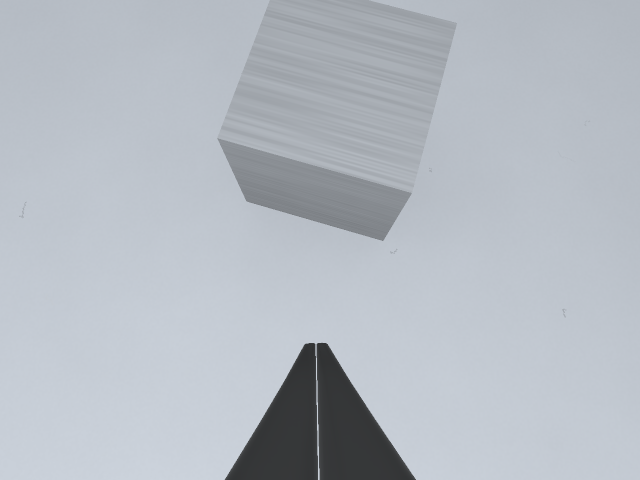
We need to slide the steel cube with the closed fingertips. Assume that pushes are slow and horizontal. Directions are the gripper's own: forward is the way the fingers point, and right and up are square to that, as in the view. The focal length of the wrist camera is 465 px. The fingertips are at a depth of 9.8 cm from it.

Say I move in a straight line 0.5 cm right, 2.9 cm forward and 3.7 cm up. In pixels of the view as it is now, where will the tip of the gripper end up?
(332, 147)

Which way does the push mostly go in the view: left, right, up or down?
up

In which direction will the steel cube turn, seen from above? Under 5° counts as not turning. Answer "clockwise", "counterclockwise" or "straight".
straight

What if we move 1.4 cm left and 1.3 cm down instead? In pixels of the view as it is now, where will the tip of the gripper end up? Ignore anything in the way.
(256, 401)

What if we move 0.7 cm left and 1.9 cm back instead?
(276, 426)

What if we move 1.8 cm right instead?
(402, 353)

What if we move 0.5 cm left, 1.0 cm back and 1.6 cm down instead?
(295, 450)

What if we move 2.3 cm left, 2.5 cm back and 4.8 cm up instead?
(115, 165)
